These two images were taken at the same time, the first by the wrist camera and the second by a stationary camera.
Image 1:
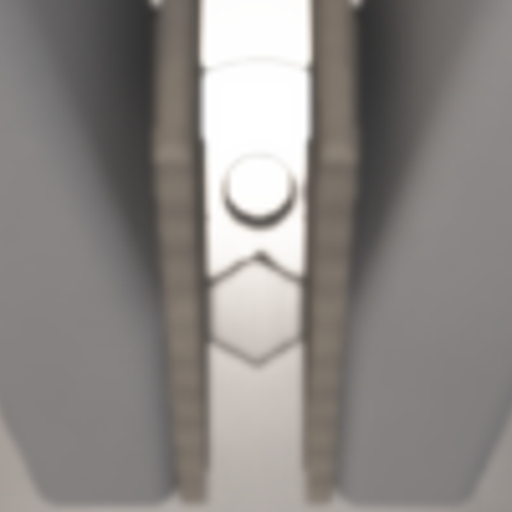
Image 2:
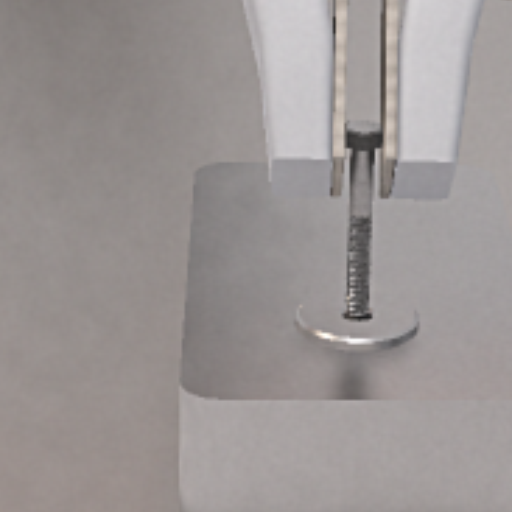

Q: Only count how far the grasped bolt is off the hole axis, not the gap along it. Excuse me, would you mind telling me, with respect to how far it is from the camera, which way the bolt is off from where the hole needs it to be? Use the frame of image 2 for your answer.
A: Too near the camera
